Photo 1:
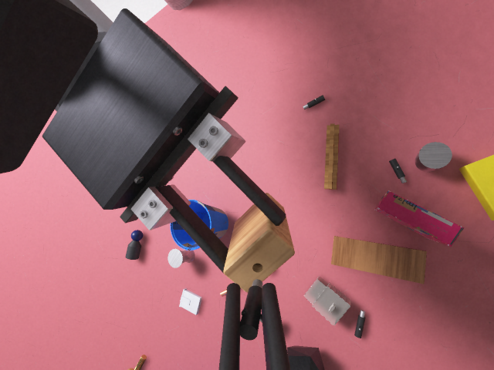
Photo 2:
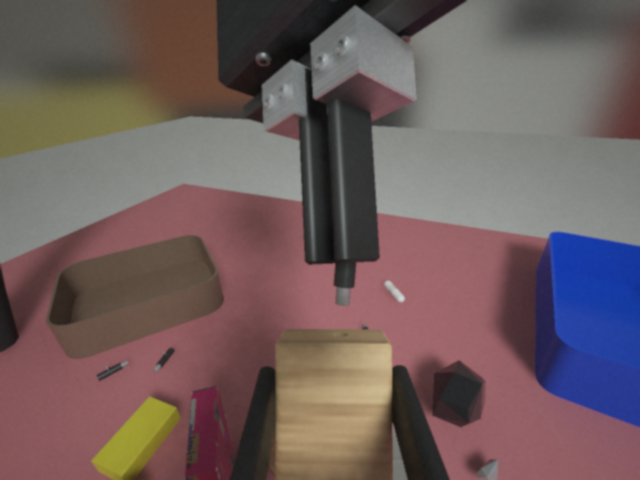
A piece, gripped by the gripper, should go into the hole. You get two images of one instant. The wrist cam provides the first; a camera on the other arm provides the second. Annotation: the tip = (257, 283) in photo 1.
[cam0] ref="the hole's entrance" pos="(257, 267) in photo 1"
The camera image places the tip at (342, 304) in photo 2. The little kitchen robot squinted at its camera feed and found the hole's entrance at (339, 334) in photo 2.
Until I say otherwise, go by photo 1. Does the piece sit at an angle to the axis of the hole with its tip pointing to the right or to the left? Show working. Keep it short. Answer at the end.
Tip at (257, 283)
20 mm back along its center line: (250, 319)
If it were straight, that would be at (257, 319)
The difference has a component of 6.6 px to the left
At about 2.75 px/mm, that's 6.6 / 2.75 = 2.4 mm
Its tail end leans asin(2.4 / 20) = 7° that way, so its tip points to the right
So: right

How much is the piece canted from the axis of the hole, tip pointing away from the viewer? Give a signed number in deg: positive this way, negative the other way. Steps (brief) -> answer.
Tip at (257, 283)
20 mm back along its center line: (250, 319)
If it were straight, that would be at (257, 319)
The difference has a component of 0.2 px away from the viewer
At about 2.23 px/mm, that's 0.2 / 2.23 = 0.1 mm
Its tail end leans asin(0.1 / 20) = 0° that way
So: 0

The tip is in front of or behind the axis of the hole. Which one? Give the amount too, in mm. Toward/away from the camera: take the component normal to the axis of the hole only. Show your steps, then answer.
Photo 1: tip at (257, 283), hole at (257, 267)
Photo 2: tip at (342, 304), hole at (339, 334)
Let g be the gap along the axis, d the offset away from photo 1's camera, and s the offset to the right in photo 1
s ≈ 0.2 mm
In photo 1 it looks 6.5 mm out along the axis: 0.57 g + 0.82 d = 6.5
In photo 2 it looks 9.2 mm out along the axis: 0.97 g + 0.18 d + 0.18 s = 9.2
Solving: g = 9.2 mm, d = 1.6 mm
So: 1.6 mm behind
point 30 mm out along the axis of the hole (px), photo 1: (256, 317)
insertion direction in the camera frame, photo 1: [0.05, -0.28, 0.96]
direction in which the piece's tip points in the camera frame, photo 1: [0.17, -0.28, 0.95]
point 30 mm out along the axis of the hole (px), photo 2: (338, 237)
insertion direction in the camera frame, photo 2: [0.00, 1.00, -0.03]
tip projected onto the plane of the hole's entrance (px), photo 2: (342, 333)
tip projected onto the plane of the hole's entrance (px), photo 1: (258, 270)

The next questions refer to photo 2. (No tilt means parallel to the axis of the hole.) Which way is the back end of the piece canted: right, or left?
It's canted right.

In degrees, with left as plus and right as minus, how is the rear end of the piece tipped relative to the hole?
-5°
